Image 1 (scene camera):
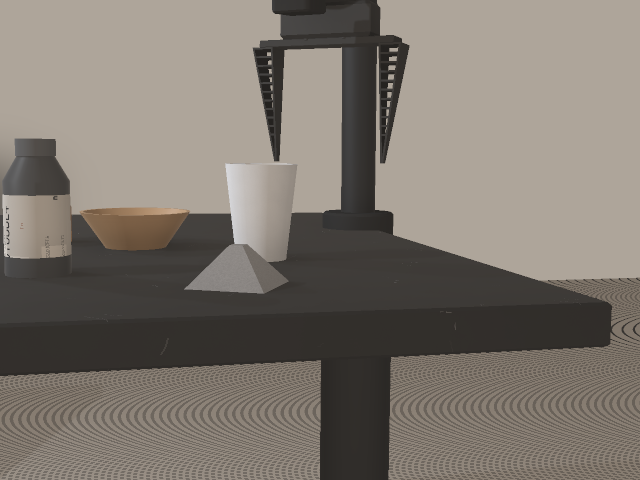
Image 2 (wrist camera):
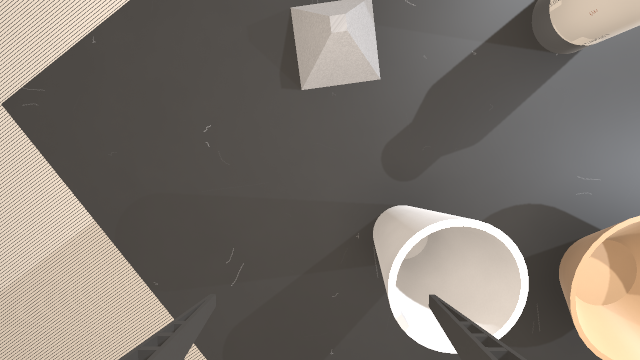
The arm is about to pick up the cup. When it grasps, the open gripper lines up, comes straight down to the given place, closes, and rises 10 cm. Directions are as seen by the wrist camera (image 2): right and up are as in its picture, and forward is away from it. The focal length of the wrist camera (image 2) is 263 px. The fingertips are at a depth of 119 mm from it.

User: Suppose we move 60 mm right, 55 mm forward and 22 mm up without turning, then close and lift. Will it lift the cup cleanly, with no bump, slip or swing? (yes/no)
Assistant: yes

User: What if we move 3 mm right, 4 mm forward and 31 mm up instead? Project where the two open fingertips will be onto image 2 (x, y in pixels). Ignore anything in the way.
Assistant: (224, 230) and (431, 230)

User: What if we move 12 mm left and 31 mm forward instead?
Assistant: (217, 275) and (385, 275)

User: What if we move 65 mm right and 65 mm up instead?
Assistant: (358, 156) and (572, 155)

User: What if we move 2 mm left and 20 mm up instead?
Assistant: (211, 256) and (424, 256)
